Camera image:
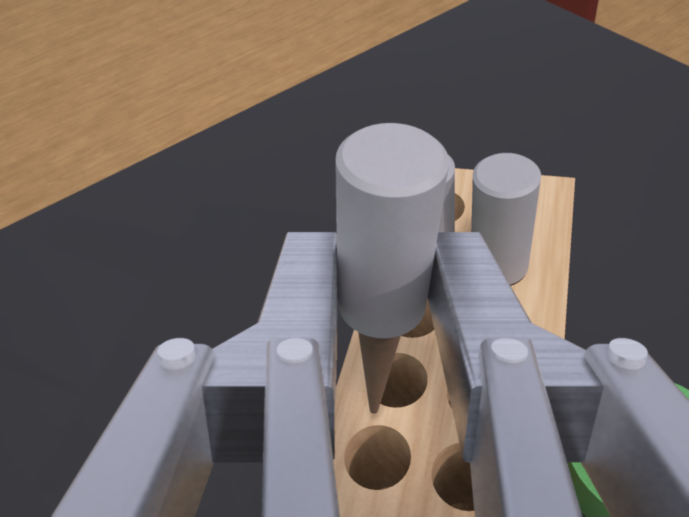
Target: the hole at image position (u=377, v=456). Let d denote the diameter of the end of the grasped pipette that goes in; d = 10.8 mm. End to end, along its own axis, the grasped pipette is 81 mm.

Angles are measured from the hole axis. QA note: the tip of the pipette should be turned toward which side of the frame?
Right

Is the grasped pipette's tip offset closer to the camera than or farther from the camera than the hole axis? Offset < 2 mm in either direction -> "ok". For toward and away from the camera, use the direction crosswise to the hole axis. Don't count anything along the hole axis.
Farther

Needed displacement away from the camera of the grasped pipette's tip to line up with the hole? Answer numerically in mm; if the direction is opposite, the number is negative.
-8.2

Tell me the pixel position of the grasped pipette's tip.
(373,409)

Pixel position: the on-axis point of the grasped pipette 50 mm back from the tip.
(383,281)

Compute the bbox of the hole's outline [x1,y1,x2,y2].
[344, 425, 410, 489]

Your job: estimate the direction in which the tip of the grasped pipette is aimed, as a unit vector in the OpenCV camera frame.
[0.00, 0.66, 0.75]

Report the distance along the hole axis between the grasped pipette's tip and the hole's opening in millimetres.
8.5 mm

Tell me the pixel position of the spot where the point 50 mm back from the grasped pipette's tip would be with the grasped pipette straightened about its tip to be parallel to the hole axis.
(347,286)

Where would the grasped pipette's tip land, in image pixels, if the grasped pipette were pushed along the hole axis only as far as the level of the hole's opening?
(377,425)

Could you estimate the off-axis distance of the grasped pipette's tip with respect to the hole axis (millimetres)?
8.4 mm
